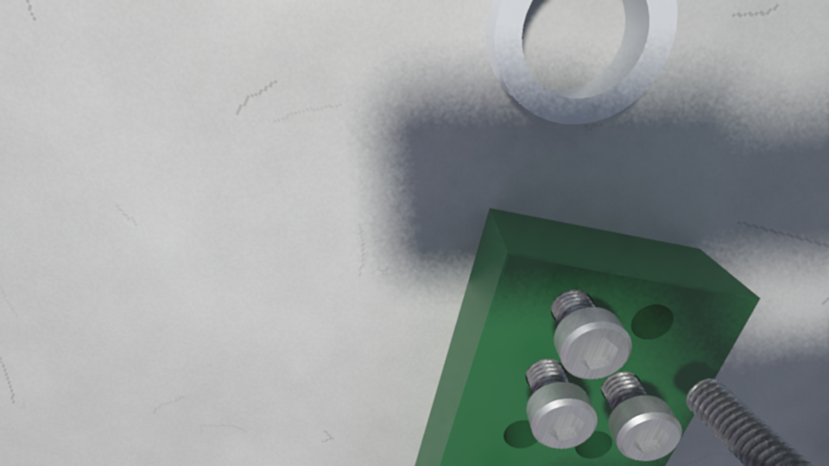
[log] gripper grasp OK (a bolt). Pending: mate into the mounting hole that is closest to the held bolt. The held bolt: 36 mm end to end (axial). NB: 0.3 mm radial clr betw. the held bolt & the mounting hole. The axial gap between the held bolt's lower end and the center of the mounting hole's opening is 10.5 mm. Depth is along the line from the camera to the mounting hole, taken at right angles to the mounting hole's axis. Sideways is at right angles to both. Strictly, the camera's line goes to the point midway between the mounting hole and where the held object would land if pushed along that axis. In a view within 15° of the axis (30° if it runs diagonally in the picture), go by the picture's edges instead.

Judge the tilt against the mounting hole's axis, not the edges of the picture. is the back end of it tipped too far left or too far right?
right
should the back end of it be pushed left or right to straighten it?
left
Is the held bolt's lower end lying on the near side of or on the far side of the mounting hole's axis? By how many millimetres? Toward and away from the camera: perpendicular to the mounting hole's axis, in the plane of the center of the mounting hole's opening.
far side, 12 mm
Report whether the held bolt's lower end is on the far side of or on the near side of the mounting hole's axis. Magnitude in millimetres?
far side, 12 mm
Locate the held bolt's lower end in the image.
(703, 394)
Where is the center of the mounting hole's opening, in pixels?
(652, 322)
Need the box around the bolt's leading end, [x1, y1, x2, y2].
[685, 377, 721, 409]
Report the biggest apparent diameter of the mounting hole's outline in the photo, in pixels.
44 px
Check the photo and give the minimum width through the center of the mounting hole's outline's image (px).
33 px
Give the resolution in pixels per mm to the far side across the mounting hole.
3.9
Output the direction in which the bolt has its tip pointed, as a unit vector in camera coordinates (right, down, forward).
[-0.18, -0.39, 0.90]
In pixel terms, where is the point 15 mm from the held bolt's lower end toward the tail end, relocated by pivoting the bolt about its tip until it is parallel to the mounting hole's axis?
(752, 457)
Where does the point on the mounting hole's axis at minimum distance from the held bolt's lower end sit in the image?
(677, 354)
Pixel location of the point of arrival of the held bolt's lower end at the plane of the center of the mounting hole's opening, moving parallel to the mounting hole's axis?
(676, 359)
